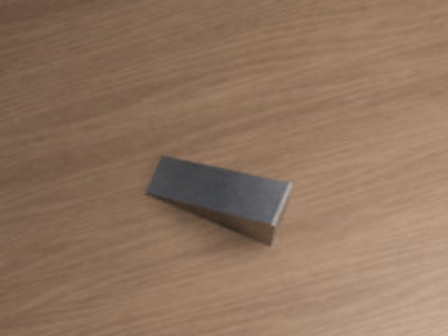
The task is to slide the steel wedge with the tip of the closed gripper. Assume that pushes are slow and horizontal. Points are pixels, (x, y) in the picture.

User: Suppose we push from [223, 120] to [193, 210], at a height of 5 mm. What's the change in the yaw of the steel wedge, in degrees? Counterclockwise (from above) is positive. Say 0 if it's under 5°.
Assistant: 41
